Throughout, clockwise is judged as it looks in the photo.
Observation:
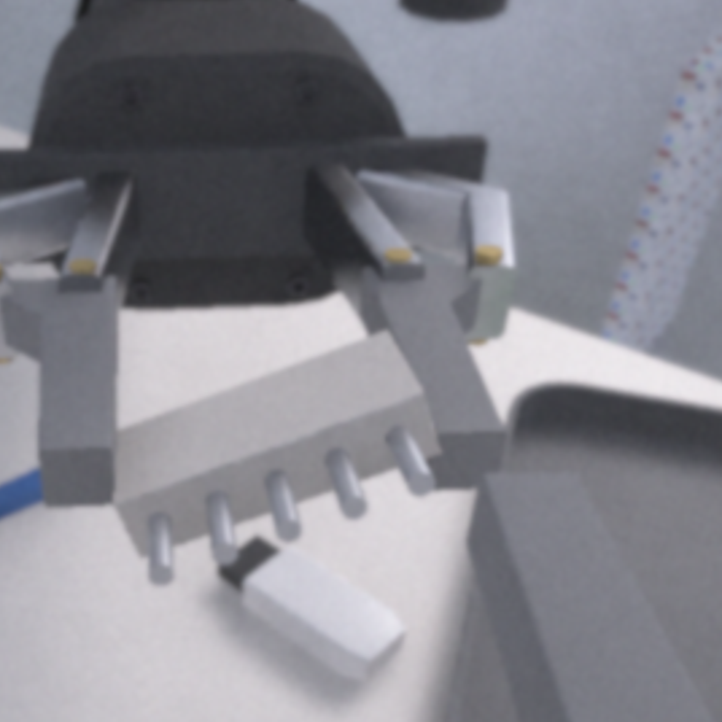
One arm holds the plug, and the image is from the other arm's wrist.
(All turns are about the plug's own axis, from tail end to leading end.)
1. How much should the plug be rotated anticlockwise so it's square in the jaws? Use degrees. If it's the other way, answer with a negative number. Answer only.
-20

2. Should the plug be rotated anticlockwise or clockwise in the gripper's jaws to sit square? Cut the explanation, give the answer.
clockwise
